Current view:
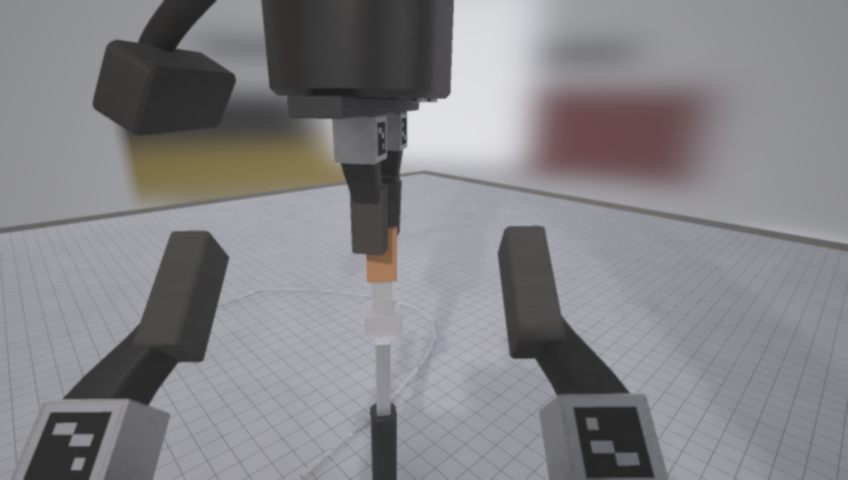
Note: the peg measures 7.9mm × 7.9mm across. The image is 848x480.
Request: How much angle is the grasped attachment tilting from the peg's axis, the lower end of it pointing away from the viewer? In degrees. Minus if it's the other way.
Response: 0
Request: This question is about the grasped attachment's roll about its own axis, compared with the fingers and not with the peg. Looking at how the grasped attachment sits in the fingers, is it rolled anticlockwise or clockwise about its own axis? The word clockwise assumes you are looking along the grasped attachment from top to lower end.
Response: anticlockwise
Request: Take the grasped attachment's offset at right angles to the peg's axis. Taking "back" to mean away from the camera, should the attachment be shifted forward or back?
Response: back
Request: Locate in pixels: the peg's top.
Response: [382, 340]
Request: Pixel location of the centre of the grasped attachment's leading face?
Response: [382, 326]
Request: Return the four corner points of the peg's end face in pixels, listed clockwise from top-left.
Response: [374, 337], [388, 336], [390, 344], [375, 345]
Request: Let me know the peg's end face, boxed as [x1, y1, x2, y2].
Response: [374, 336, 390, 345]
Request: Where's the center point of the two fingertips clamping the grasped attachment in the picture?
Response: [377, 242]
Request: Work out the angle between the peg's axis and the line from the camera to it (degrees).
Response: 59°
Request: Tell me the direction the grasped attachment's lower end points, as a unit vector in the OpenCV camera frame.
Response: [-0.02, 0.94, 0.33]
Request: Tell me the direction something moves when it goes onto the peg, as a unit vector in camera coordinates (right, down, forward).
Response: [-0.01, 0.94, 0.33]
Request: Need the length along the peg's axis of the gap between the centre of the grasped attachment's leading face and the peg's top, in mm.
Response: 19 mm
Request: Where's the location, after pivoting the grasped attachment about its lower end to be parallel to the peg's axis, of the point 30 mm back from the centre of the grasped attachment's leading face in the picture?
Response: [381, 270]
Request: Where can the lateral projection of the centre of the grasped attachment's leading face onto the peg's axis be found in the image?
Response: [382, 310]
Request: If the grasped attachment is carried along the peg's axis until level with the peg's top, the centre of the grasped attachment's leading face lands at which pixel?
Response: [382, 358]
